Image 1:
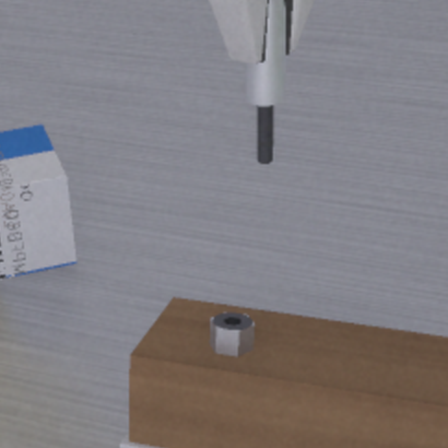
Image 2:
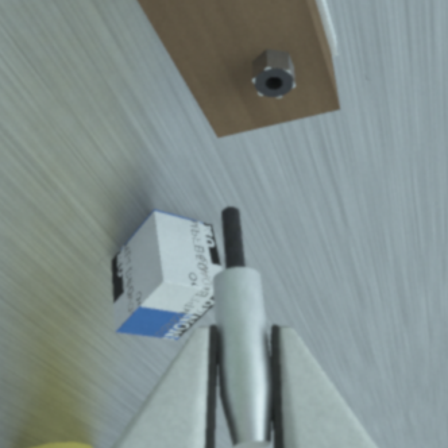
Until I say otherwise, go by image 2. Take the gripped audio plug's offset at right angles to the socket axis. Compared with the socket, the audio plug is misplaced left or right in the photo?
Left
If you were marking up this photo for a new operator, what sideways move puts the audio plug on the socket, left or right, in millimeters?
Right, 9 mm
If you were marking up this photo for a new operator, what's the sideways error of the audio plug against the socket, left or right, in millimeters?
Left, 9 mm
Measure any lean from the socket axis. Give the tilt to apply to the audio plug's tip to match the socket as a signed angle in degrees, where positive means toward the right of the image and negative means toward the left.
+5°
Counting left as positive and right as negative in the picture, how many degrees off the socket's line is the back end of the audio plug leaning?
-5°
